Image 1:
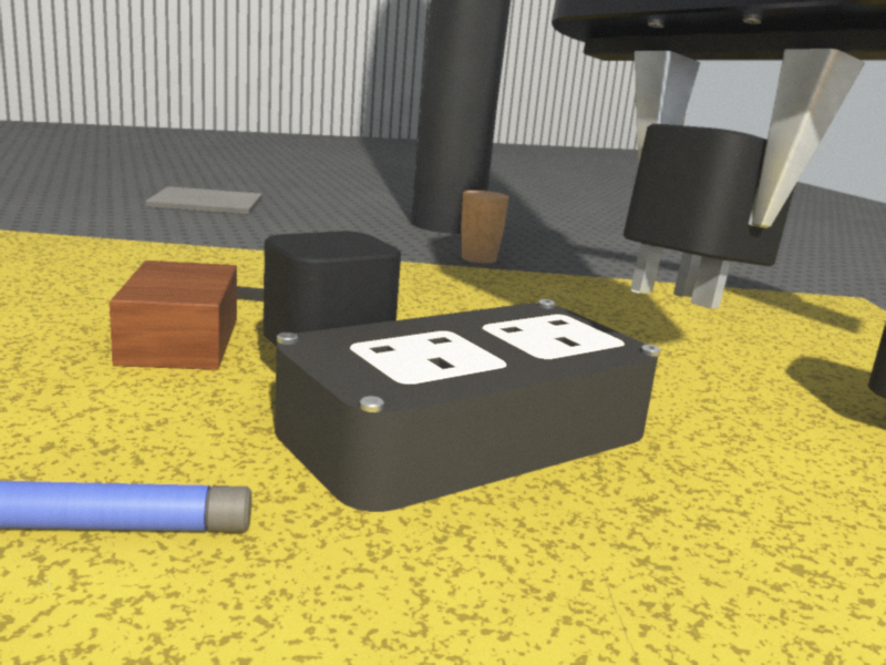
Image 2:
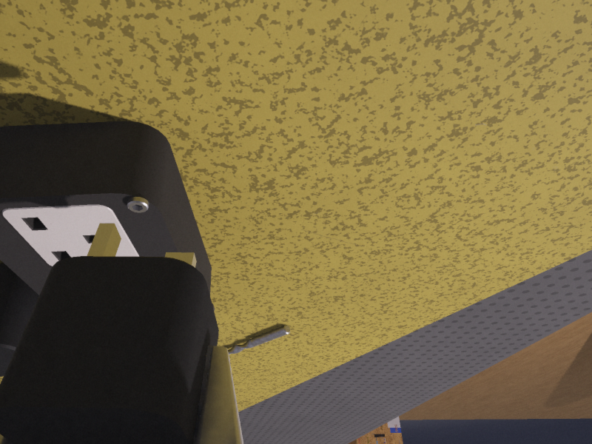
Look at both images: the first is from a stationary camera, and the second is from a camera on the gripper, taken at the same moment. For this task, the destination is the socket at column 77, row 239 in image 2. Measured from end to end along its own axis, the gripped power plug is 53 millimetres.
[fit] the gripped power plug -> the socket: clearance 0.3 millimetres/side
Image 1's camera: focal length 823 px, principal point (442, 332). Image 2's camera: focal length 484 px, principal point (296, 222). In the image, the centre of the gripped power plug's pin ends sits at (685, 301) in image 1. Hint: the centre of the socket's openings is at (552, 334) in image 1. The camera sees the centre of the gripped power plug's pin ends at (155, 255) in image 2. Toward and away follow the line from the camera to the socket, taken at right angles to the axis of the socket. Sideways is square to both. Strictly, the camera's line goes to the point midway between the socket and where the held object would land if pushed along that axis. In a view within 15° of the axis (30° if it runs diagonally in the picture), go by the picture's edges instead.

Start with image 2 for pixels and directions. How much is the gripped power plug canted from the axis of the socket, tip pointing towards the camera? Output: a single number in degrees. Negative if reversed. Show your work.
If it were straight, the gripped power plug would be seen about 61° from end-on
It's seen about 54° from end-on
Its rear end leans 61 - 54 = 7° towards the camera, so its tip points away from the camera
Answer: -7
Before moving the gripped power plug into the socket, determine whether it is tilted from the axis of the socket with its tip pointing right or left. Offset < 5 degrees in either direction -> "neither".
right
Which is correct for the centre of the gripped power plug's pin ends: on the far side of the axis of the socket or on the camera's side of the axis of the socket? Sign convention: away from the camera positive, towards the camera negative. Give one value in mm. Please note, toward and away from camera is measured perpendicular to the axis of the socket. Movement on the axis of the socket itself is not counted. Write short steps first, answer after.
Image 2: tip at (155, 255), socket at (77, 239)
Image 1: tip at (685, 301), socket at (552, 334)
Let g be the gap along the axis, d the offset away from image 2's camera, and s the offset to the right in image 2
s ≈ 23.5 mm
In image 2 it looks 0.5 mm out along the axis: 0.87 g + 0.48 d - 0.04 s = 0.5
In image 1 it looks 40.8 mm across the axis (right is positive): -0.93 d + 0.36 s = 40.8
Solving: g = 20.8 mm, d = -34.8 mm
Answer: -34.8
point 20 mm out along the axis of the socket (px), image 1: (560, 279)
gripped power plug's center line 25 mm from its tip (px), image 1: (703, 225)
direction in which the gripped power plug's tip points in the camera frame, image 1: [-0.18, 0.97, 0.19]
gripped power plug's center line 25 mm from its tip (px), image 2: (134, 333)
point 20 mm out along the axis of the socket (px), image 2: (65, 292)
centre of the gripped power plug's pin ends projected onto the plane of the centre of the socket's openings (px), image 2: (162, 196)
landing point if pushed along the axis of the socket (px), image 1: (674, 360)
